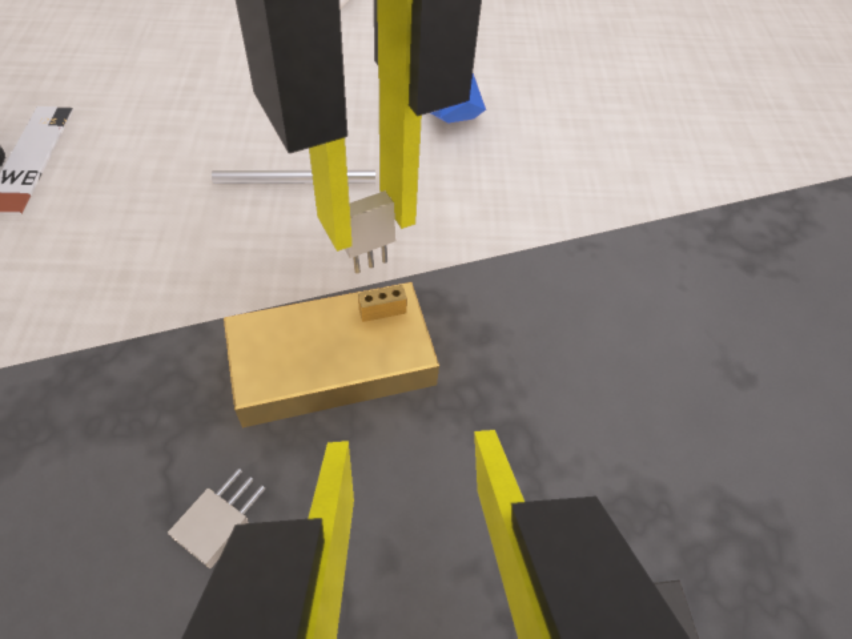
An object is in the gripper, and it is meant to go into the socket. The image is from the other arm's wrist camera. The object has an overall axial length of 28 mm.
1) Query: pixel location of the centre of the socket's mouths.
(382, 295)

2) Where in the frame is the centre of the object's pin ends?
(371, 266)

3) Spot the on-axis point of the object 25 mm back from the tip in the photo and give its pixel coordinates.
(366, 212)

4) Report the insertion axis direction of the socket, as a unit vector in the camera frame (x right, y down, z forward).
[-0.04, 0.57, 0.82]

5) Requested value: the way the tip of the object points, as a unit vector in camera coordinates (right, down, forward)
[0.01, 0.60, 0.80]

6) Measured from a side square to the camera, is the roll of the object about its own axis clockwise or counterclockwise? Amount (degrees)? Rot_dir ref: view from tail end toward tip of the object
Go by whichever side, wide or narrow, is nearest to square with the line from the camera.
counterclockwise, 20.2°

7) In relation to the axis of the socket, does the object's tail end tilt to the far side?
yes

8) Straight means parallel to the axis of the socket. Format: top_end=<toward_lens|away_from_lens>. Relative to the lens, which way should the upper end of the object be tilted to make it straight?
top_end=toward_lens

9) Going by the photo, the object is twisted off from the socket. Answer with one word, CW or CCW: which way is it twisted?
CCW

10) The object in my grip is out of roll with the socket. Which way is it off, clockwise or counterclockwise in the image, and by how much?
Counterclockwise, by 11.8°.

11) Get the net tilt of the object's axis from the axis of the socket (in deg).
3.3°
